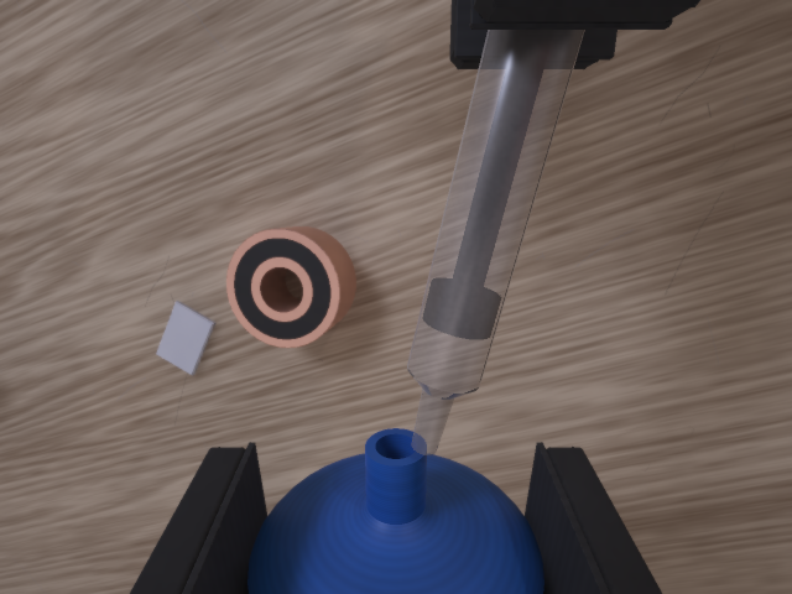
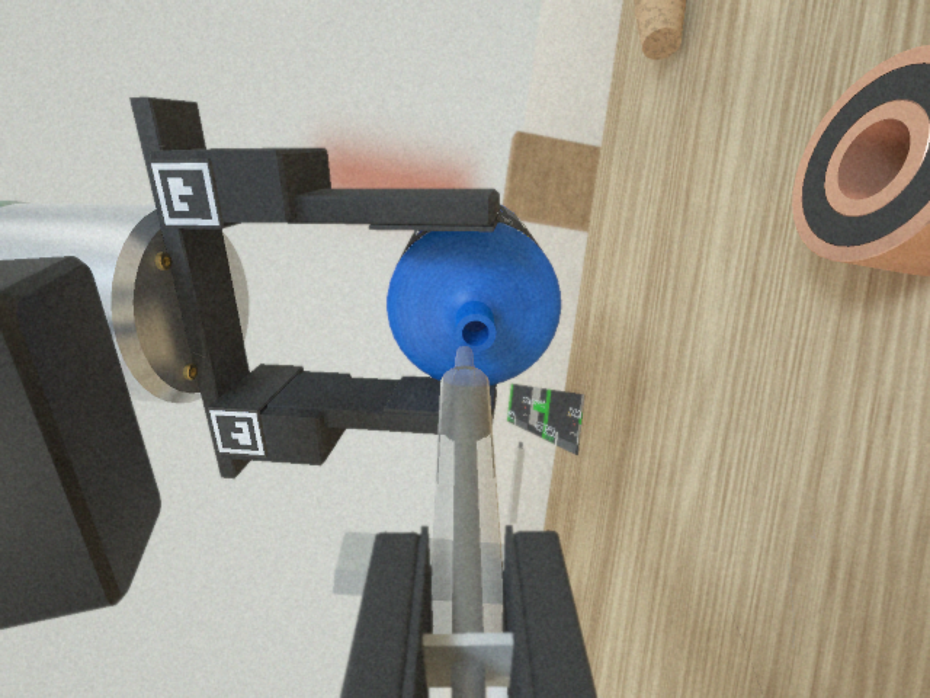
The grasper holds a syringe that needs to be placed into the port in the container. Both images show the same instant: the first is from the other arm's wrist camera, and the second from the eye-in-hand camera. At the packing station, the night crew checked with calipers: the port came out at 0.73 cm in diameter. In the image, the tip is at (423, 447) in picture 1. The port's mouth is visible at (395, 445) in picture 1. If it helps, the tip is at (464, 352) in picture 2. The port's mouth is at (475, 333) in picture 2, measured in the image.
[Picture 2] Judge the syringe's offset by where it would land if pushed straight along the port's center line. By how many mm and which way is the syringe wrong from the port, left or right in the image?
3 mm left
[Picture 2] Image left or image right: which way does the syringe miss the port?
Image left
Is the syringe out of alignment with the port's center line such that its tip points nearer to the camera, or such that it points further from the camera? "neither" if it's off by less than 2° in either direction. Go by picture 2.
Nearer
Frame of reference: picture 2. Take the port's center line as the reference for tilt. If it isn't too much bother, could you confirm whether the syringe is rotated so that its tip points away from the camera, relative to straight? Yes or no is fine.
No
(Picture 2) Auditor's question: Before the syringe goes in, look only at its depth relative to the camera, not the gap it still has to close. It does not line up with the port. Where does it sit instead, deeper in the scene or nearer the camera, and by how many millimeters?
Deeper in the scene, 5 mm
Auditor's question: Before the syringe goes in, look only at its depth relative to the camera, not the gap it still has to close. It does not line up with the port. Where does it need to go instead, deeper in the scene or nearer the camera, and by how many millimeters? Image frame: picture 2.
Nearer the camera, 5 mm
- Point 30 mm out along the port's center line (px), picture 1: (395, 279)
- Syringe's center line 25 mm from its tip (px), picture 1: (461, 307)
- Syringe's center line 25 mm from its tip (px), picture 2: (465, 416)
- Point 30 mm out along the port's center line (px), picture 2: (478, 385)
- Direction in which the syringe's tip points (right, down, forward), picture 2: [-0.01, -0.57, 0.82]
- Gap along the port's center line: 2 mm
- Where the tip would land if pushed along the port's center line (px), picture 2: (464, 349)
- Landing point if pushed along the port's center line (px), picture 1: (423, 456)
